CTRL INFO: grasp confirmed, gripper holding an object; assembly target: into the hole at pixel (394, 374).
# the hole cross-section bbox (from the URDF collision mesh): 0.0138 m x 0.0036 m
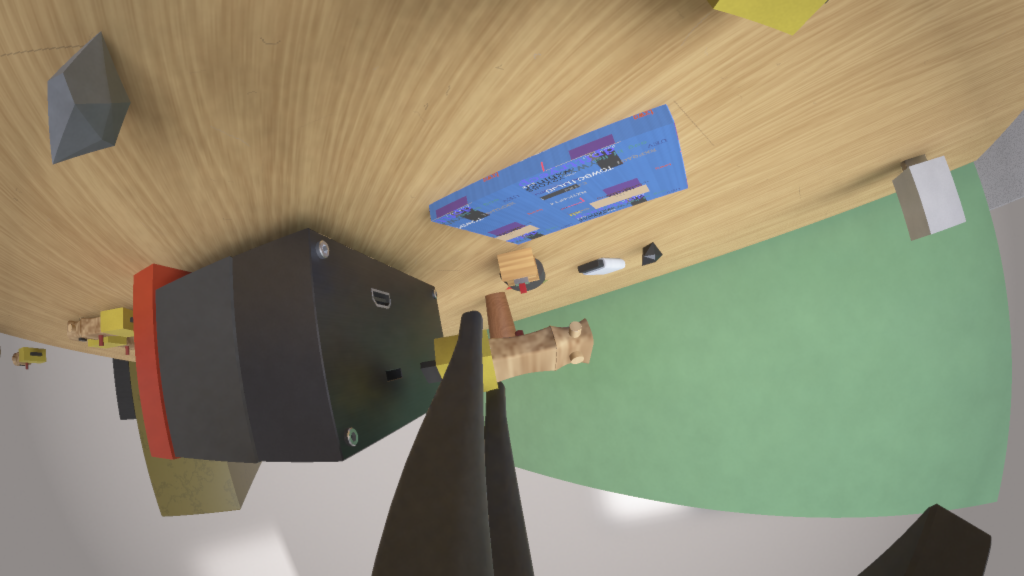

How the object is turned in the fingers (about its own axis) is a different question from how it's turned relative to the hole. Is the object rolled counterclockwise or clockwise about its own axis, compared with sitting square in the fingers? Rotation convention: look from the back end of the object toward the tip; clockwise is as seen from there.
counterclockwise
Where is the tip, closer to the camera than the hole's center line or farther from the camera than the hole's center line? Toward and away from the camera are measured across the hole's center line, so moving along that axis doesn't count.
farther
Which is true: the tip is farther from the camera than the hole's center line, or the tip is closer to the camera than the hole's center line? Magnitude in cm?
farther, 1.55 cm
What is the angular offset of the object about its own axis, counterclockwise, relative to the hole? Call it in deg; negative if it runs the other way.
-33
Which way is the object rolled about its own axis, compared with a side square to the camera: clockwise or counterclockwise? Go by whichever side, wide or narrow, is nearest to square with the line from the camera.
clockwise
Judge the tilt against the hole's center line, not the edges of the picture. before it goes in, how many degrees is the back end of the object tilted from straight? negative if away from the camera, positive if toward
-9°
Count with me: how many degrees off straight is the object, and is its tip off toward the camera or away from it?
9 degrees, toward the camera.
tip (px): [424, 373]
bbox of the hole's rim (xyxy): [385, 368, 402, 381]
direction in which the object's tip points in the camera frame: [-0.98, 0.18, -0.09]
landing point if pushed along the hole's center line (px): [410, 375]
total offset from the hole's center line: 1.56 cm
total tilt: 9°
